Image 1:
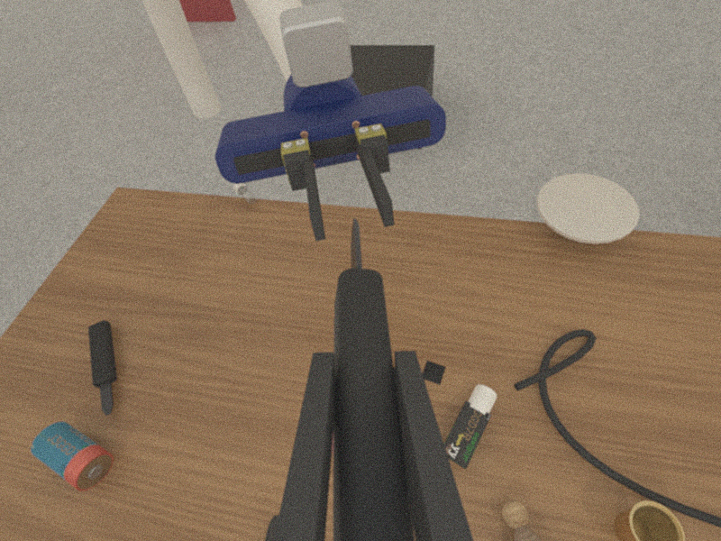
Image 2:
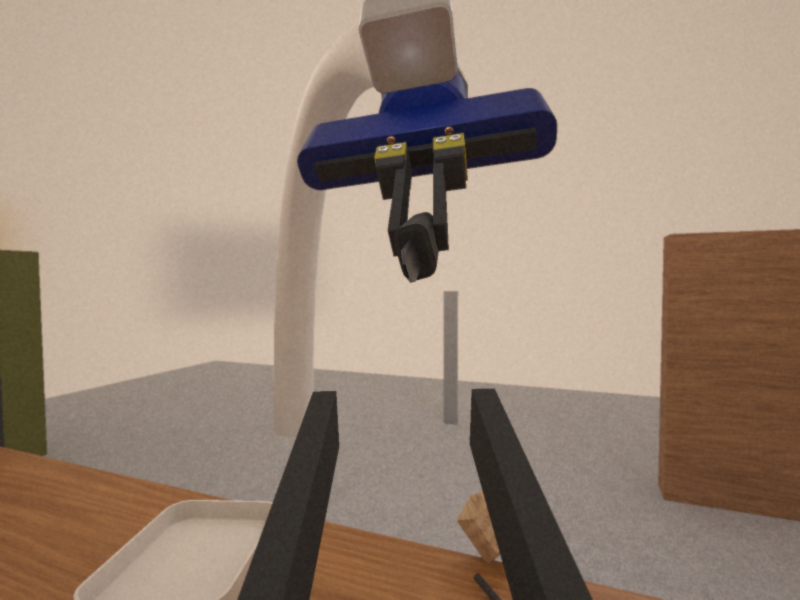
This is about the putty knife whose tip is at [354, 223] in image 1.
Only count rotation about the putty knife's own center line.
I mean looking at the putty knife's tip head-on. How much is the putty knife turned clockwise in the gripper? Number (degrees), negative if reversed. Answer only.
-8
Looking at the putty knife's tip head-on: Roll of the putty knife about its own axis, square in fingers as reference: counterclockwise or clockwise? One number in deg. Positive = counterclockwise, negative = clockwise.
8
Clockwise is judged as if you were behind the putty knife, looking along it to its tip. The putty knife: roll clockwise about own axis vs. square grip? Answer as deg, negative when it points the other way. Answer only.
8
